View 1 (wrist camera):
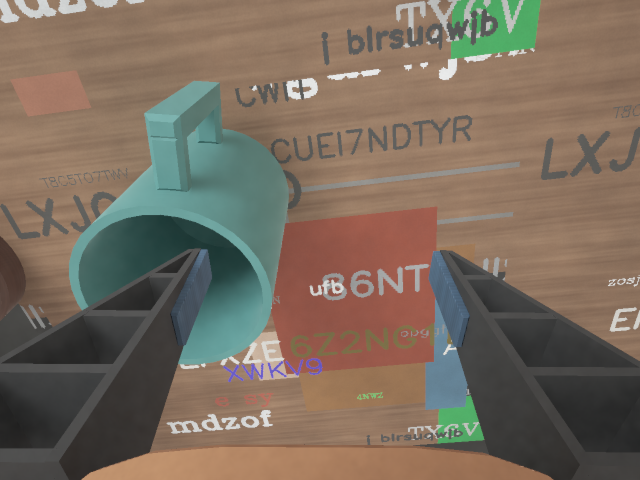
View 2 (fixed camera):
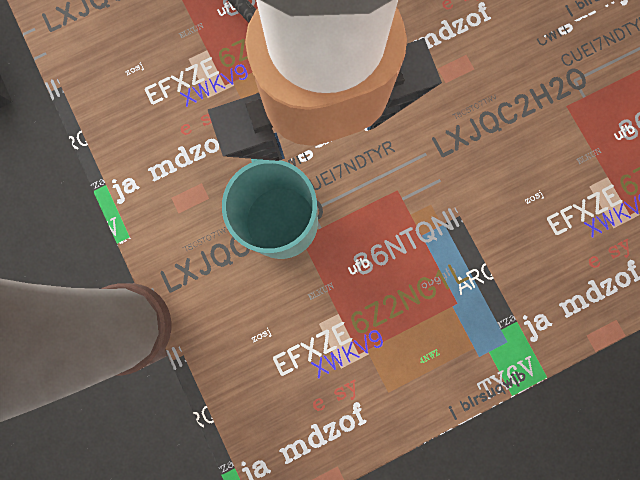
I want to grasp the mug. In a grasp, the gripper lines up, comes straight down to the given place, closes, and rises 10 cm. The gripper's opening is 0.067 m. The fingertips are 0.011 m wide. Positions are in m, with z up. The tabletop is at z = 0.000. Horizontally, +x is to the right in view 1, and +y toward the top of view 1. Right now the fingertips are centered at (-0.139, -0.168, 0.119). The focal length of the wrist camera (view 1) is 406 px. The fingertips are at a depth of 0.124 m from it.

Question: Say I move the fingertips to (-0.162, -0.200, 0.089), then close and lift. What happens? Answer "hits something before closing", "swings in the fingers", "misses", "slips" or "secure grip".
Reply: secure grip

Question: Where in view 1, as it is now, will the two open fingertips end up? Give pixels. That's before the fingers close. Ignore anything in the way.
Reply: (183, 285) and (347, 286)

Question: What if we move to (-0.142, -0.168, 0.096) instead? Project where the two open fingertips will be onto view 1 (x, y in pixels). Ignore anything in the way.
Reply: (216, 226) and (406, 227)

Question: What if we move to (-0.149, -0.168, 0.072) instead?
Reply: (214, 197) and (379, 198)
